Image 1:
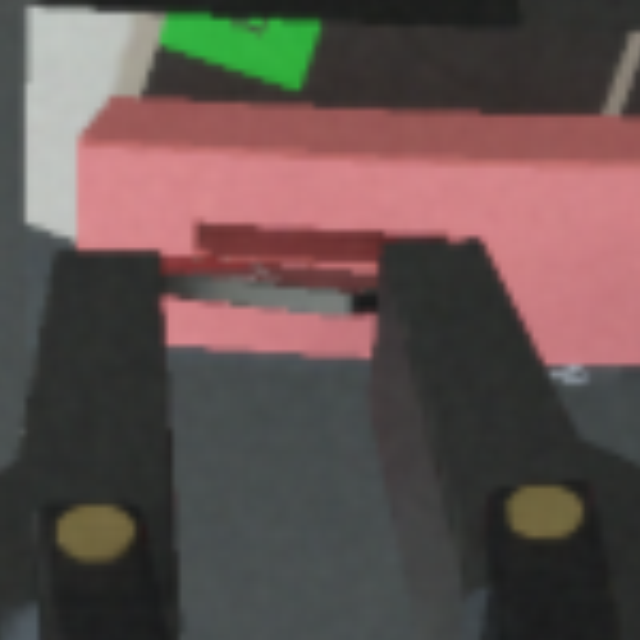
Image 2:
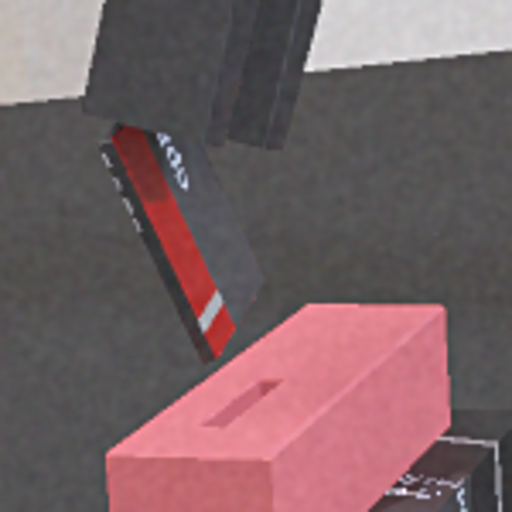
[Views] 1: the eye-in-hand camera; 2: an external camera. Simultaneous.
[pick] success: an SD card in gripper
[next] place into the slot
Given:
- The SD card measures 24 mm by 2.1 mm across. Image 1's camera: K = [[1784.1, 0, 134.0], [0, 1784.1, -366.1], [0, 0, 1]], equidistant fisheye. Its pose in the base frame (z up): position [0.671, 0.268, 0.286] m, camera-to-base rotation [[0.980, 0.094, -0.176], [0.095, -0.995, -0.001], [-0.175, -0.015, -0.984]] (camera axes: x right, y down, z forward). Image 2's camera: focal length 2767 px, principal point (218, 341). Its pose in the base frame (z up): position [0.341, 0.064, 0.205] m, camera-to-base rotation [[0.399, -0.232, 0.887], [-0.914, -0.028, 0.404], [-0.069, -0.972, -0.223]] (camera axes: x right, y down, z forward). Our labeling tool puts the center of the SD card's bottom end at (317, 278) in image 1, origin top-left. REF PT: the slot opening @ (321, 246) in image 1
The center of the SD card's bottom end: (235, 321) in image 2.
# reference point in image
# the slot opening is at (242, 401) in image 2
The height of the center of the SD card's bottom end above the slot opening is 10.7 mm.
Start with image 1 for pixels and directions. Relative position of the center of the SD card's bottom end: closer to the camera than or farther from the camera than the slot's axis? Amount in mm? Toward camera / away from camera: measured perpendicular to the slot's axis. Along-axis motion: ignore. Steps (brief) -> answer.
Image 1: leading end at (317, 278), slot at (321, 246)
Image 2: leading end at (235, 321), slot at (242, 401)
Let g be the gap along the axis, d the offset away from image 1's camera, and s the offset to the right in image 1
s ≈ 0.4 mm
In image 1 it looks 3.1 mm out along the axis: 0.33 g + 0.94 d = 3.1
In image 2 it looks 10.5 mm out along the axis: 0.97 g - 0.12 d + 0.21 s = 10.5
Solving: g = 10.7 mm, d = -0.5 mm
Answer: Closer, 0.5 mm
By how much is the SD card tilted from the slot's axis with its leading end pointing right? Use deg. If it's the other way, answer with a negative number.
+15
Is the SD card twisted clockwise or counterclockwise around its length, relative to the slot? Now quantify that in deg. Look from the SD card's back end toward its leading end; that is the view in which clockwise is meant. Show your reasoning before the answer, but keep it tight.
Across its leading end, its midline runs from (316, 289) to (318, 267)
Matched to the slot, that would run from (316, 289) to (318, 267)
So it's rolled about 0°
Answer: 0°
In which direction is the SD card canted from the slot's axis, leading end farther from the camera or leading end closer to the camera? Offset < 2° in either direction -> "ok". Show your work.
Leading end at (317, 278)
30 mm back along its center line: (210, 288)
If it were straight, that would be at (287, 403)
The difference has a component of 85.7 px closer to the camera
At about 11.55 px/mm, that's 85.7 / 11.55 = 7.4 mm
Its back end leans asin(7.4 / 30) = 14° that way, so its leading end points farther from the camera
Answer: Farther
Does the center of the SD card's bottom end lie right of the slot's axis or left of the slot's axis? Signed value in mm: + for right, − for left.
+0.4
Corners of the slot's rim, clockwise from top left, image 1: (195, 222), (449, 235), (447, 267), (195, 254)
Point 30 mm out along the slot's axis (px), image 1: (294, 357)
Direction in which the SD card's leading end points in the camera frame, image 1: [0.37, 0.31, 0.88]
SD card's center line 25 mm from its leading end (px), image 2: (156, 154)
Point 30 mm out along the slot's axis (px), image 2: (227, 177)
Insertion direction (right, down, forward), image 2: [0.07, 0.97, 0.22]
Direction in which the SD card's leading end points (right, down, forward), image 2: [0.41, 0.86, 0.31]
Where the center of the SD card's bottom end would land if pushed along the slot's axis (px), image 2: (240, 400)
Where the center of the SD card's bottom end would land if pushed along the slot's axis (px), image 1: (325, 242)
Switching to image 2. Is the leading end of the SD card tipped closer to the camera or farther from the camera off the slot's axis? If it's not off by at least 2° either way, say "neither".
Farther
